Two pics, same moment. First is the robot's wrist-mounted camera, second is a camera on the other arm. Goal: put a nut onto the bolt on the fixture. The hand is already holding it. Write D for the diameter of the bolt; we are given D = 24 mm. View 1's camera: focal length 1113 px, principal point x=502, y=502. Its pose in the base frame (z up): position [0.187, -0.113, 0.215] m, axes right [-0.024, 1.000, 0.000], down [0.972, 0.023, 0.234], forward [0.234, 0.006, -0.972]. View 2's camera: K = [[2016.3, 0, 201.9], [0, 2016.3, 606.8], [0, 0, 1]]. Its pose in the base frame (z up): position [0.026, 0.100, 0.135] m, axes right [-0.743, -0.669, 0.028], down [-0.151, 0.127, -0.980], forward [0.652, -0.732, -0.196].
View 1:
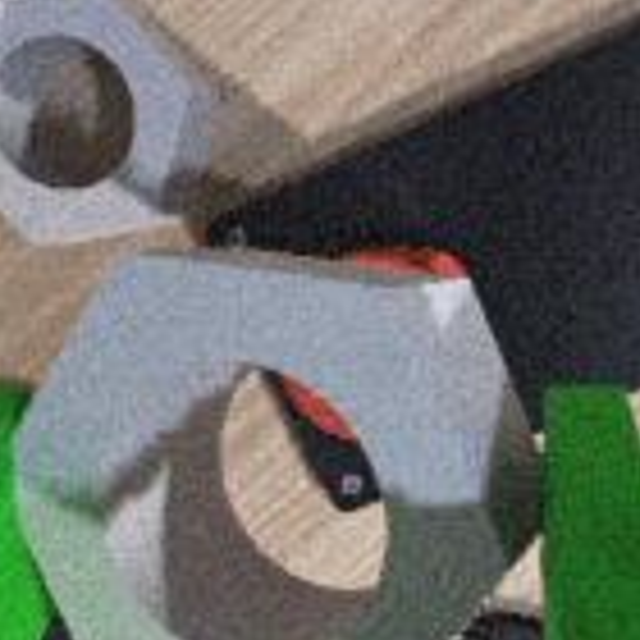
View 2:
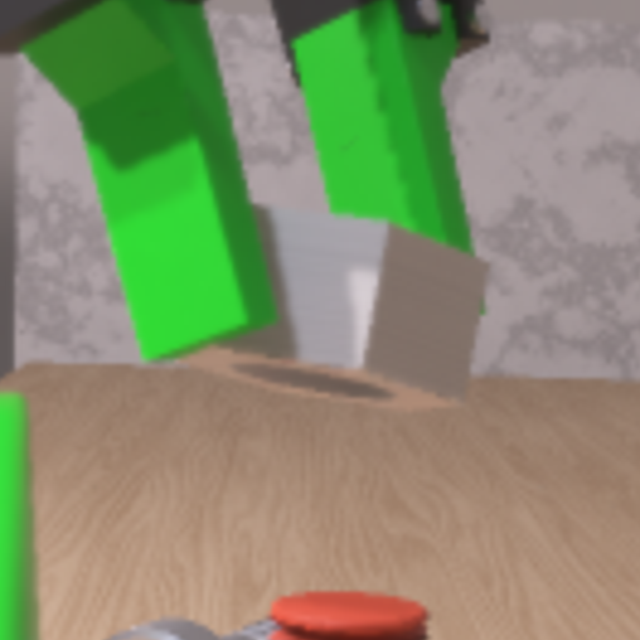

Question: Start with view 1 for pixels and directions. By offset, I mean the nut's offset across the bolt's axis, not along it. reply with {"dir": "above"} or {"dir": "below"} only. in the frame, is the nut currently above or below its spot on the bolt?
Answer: {"dir": "below"}

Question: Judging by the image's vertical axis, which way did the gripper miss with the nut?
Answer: Down

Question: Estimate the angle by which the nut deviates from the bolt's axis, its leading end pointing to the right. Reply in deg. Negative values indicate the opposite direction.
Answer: 14
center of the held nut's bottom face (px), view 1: x=337, y=466
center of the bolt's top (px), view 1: x=368, y=350
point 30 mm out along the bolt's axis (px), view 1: x=331, y=381
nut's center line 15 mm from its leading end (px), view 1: x=268, y=501
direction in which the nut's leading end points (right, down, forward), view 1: [0.24, -0.23, 0.94]
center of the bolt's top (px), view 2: x=349, y=605
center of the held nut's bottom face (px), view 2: x=312, y=381
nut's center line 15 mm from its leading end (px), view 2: x=332, y=279
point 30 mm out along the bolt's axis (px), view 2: x=358, y=398
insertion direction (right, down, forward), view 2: [-0.03, 0.98, 0.20]
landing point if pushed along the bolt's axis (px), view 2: x=304, y=598
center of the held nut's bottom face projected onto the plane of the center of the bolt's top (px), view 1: x=374, y=414

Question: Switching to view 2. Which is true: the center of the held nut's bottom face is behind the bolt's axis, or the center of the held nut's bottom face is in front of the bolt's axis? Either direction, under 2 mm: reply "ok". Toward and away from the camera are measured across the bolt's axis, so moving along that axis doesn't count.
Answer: behind

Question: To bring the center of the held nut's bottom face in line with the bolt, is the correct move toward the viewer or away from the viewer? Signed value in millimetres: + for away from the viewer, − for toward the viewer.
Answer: -4
